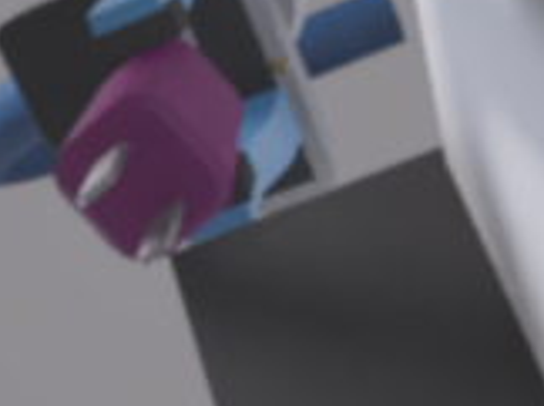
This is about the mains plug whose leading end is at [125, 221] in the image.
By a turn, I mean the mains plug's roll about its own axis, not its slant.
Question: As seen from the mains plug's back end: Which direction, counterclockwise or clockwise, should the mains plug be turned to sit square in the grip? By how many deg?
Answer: 19° counterclockwise
